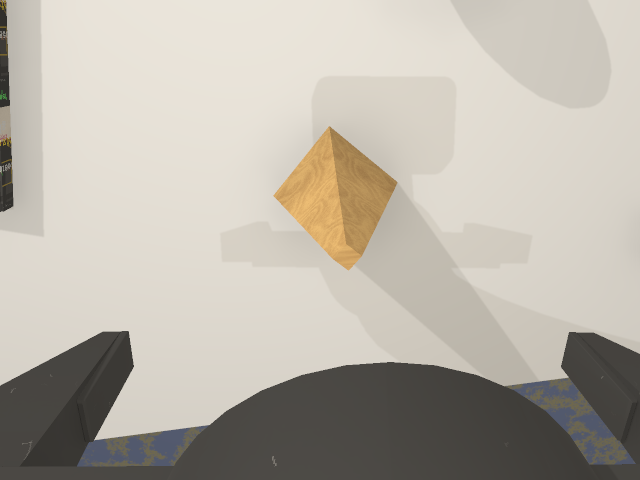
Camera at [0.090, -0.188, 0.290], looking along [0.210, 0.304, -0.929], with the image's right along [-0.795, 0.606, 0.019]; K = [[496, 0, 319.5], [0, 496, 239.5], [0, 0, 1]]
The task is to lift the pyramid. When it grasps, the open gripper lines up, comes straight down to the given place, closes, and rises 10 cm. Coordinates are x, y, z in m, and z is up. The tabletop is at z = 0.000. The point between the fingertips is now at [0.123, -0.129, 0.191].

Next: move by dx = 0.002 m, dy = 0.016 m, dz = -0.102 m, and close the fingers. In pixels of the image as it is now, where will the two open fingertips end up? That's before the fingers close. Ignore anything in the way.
[233, 242] and [466, 243]

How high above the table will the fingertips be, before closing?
0.088 m

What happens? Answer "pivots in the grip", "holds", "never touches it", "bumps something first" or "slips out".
holds

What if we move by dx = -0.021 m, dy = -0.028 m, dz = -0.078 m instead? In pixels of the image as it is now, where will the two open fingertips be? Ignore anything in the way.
[191, 137] and [477, 140]

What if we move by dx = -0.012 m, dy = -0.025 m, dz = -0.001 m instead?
[89, 236] and [557, 239]
